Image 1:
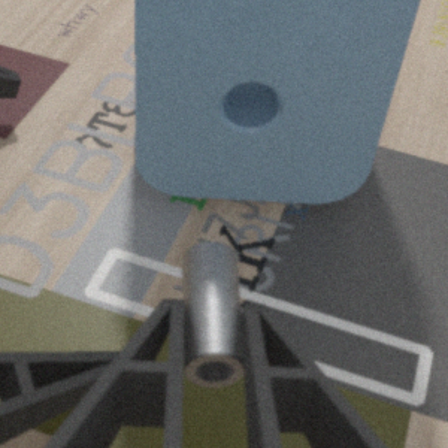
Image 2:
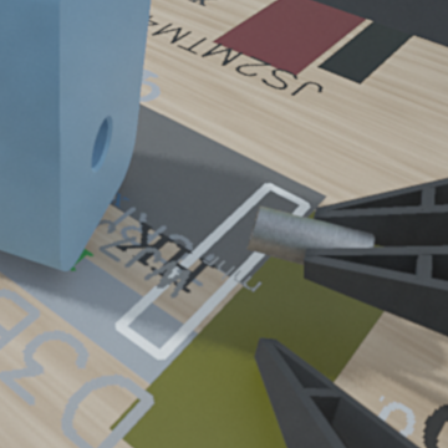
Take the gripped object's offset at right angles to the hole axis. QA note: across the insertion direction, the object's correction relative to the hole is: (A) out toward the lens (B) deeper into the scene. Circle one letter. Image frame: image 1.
A
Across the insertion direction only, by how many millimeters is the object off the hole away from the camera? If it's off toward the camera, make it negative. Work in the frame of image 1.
+4 mm
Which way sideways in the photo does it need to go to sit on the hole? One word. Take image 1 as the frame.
right
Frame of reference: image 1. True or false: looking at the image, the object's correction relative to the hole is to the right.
True
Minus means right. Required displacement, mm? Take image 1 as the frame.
-9 mm
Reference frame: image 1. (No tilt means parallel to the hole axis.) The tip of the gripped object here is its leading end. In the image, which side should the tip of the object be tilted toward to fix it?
Right
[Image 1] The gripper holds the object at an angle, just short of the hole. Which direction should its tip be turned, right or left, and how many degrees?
Right, 2 degrees
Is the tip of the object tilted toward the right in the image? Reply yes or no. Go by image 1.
no
